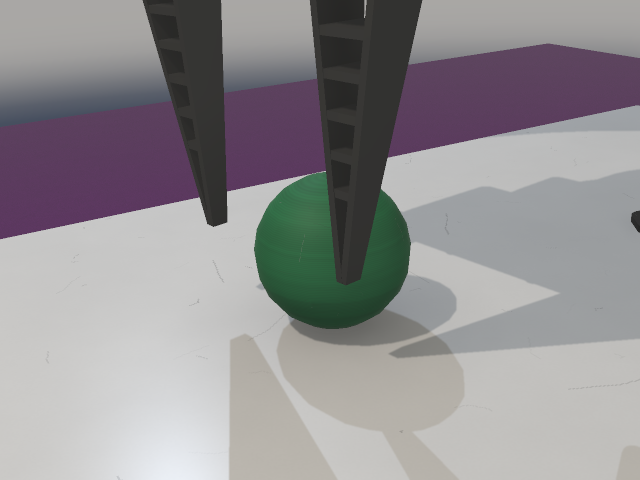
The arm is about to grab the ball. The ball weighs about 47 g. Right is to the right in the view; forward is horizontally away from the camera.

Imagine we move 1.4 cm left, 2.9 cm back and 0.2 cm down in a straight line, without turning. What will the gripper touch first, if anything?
Nothing
